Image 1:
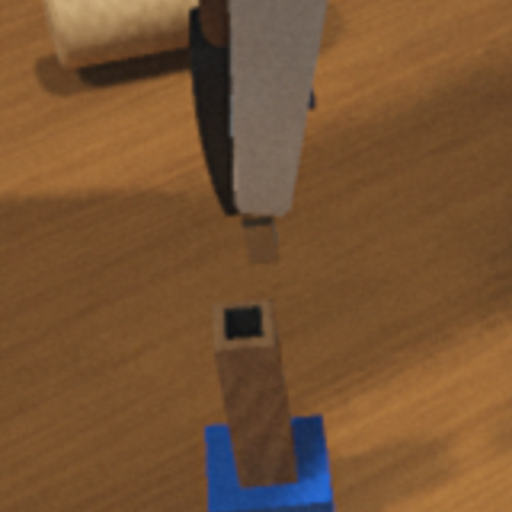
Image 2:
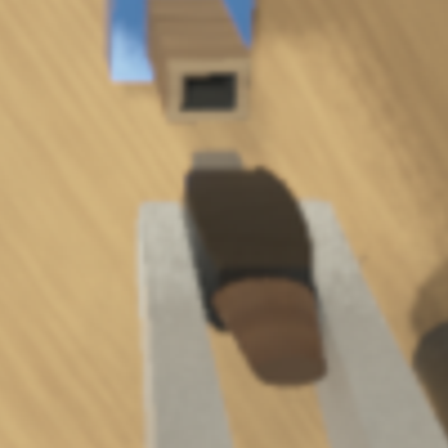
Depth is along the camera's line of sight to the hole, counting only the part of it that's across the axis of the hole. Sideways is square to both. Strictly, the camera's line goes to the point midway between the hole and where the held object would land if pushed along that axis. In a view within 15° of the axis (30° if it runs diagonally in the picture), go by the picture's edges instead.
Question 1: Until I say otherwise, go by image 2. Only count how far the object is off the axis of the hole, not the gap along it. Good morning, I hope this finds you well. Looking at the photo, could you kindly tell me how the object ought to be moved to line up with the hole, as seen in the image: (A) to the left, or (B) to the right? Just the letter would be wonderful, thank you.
B

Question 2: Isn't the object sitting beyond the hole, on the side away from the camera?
Yes
